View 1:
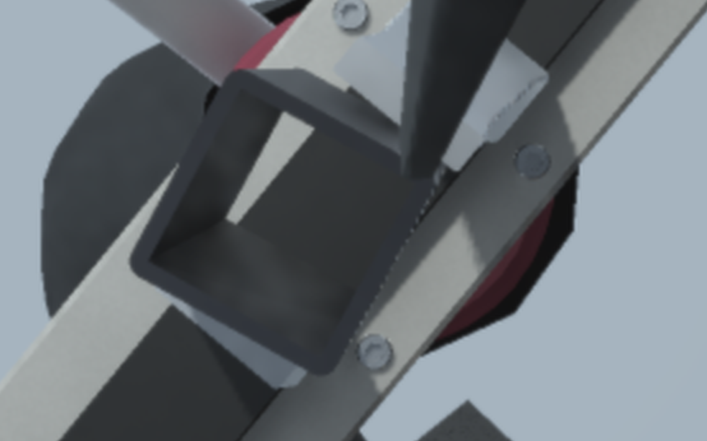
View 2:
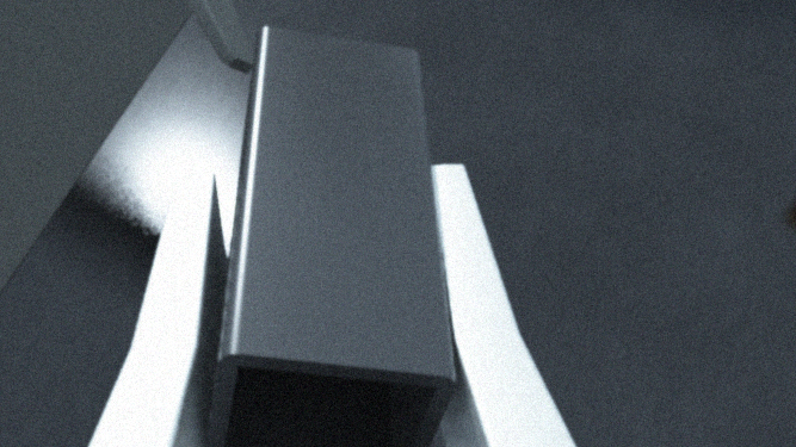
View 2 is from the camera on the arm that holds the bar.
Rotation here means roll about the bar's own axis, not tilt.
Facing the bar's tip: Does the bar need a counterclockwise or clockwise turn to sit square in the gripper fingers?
clockwise

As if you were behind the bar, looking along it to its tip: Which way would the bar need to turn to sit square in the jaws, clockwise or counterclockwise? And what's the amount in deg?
11° counterclockwise

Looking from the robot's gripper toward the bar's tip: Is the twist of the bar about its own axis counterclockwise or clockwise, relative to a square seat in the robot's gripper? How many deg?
11° clockwise

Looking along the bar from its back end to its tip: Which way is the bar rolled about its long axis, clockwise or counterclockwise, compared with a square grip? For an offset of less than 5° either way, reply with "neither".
clockwise
